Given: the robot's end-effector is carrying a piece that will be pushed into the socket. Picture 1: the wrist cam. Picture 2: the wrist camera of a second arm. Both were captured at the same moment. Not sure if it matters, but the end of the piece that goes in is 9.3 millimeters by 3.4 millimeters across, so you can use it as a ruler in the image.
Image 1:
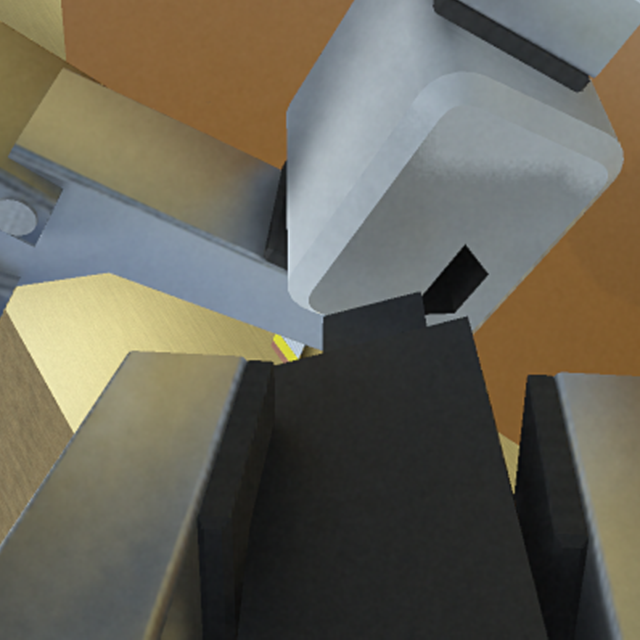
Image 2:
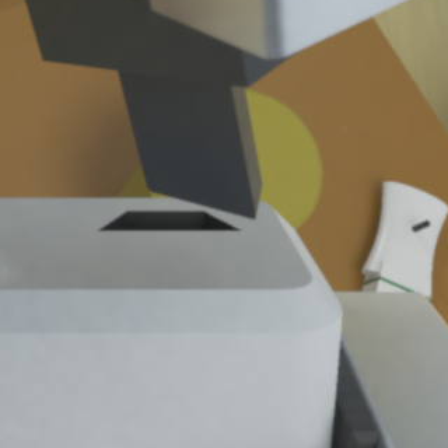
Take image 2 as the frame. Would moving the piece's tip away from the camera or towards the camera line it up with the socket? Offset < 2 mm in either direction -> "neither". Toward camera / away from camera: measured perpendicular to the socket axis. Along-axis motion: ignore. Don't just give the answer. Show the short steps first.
Image 2: tip at (214, 193), socket at (167, 220)
Image 1: tip at (376, 318), socket at (453, 287)
Let g be the gap along the axis, d the offset away from image 2's camera, and s the offset to the right in image 2
s ≈ 3.3 mm
In image 2 it looks 1.9 mm out along the axis: 0.94 g + 0.35 d - 0.01 s = 1.9
In image 1 it looks -7.5 mm across the axis (right is positive): 0.68 d - 0.73 s = -7.5
Solving: g = 4.8 mm, d = -7.5 mm
Answer: away
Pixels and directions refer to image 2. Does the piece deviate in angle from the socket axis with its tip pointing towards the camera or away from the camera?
away
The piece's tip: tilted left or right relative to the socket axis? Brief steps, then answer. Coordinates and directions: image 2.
Tip at (214, 193)
10 mm back along its center line: (185, 58)
If it were straight, that would be at (220, 46)
The difference has a component of 34.4 px left
At about 15.84 px/mm, that's 34.4 / 15.84 = 2.2 mm
Its rear end leans asin(2.2 / 10) = 13° that way, so its tip points right
Answer: right
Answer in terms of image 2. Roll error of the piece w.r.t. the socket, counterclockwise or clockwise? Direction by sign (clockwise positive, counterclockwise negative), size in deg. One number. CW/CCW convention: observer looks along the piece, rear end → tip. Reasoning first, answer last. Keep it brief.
Across its tip, its midline runs from (166, 181) to (269, 207)
Matched to the socket, that would run from (151, 207) to (279, 178)
So it's rolled about 46° clockwise
Answer: 46
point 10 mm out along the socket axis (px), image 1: (468, 367)
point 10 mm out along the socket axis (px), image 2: (170, 95)
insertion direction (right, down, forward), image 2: [0.00, 0.97, 0.26]
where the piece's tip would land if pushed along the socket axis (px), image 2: (212, 260)
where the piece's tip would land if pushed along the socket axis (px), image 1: (372, 280)
